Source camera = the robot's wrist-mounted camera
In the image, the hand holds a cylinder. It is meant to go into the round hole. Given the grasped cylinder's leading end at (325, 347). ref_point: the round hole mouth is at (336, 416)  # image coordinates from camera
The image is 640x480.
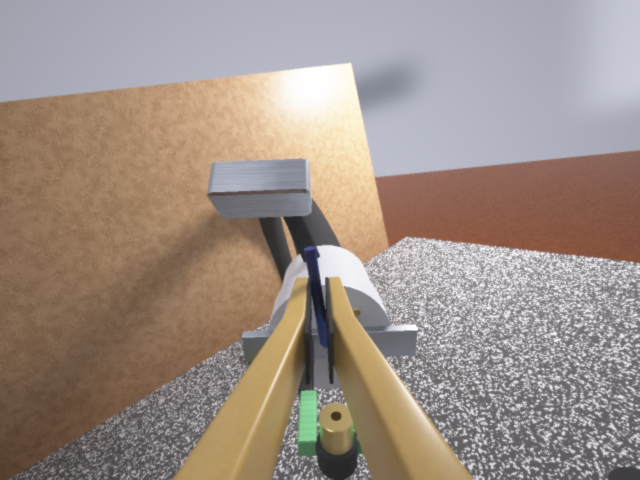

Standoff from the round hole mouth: 29 mm
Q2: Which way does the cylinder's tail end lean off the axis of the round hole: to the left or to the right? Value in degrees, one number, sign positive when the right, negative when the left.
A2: -6
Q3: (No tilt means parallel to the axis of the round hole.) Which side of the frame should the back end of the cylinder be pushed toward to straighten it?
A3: Right
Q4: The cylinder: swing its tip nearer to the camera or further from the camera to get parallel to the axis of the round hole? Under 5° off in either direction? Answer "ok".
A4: ok
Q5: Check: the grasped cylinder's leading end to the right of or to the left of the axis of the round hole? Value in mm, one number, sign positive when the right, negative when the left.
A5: -3
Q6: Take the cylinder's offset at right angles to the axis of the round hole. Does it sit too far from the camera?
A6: Yes.
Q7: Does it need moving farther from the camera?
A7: No.
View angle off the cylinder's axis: 54°
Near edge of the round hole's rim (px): (336, 420)
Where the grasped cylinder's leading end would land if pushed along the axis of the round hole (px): (327, 408)
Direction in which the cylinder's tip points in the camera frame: [0.14, 0.95, 0.28]
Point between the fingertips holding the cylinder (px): (318, 296)
